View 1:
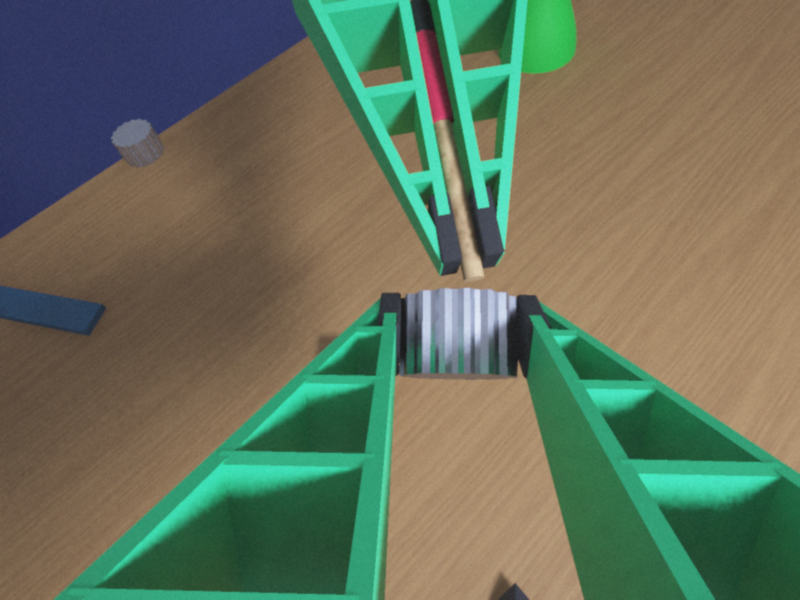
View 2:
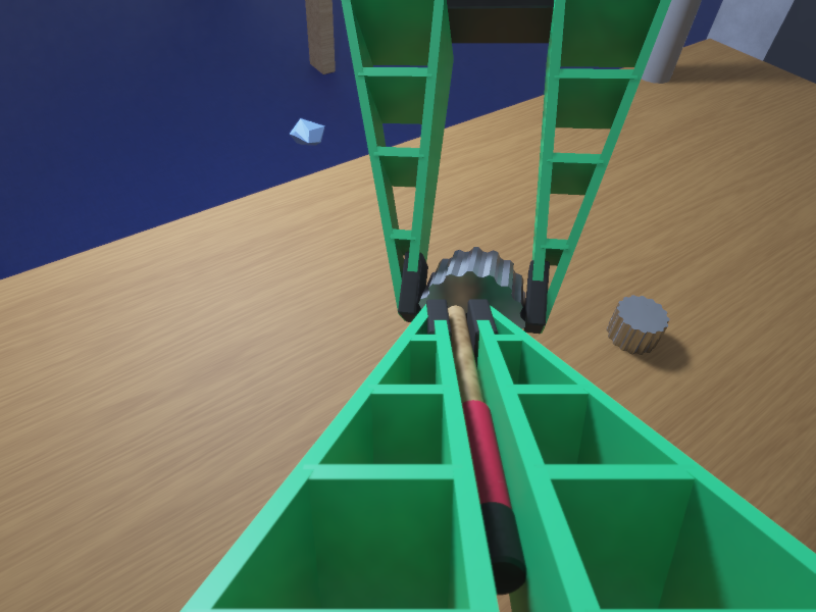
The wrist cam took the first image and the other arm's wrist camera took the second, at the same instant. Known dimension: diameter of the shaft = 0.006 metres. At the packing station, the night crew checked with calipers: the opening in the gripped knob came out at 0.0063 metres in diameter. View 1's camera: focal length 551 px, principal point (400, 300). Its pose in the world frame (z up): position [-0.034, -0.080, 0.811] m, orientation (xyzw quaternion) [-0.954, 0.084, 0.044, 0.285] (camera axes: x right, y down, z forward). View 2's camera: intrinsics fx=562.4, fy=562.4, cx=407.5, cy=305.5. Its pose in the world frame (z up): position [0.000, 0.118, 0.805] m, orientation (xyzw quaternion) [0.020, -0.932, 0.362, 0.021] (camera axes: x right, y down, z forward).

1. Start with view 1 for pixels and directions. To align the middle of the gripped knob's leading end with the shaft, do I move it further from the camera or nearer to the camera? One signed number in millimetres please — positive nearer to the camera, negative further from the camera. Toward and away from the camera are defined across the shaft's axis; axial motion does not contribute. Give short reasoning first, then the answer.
View 1: leading end at (458, 300), shaft at (473, 279)
View 2: leading end at (469, 322), shaft at (455, 314)
Let g be the gap along the axis, d the offset away from view 1's camera, and s the offset to the right in view 1
s ≈ -5.6 mm
In view 1 it looks 5.1 mm out along the axis: 0.98 g + 0.21 d = 5.1
In view 2 it looks -3.0 mm out along the axis: 0.45 g - 0.84 d + 0.29 s = -3.0
Solving: g = 4.4 mm, d = 4.0 mm
So: 4.0

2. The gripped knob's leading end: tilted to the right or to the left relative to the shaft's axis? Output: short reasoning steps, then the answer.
Leading end at (458, 300)
20 mm back along its center line: (458, 369)
If it were straight, that would be at (472, 368)
The difference has a component of 13.6 px to the left
At about 3.54 px/mm, that's 13.6 / 3.54 = 3.8 mm
Its back end leans asin(3.8 / 20) = 11° that way, so its leading end points to the right
So: Right
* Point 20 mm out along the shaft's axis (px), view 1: (488, 348)
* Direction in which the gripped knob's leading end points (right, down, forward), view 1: [0.02, -0.98, 0.19]
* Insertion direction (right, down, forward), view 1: [-0.17, -0.96, 0.20]
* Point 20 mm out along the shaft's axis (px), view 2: (450, 287)
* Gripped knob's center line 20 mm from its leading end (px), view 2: (475, 295)
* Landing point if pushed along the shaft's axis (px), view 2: (471, 328)
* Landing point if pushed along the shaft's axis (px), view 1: (455, 285)

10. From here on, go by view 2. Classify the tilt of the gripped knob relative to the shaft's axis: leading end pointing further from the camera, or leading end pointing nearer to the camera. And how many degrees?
Nearer, 3°
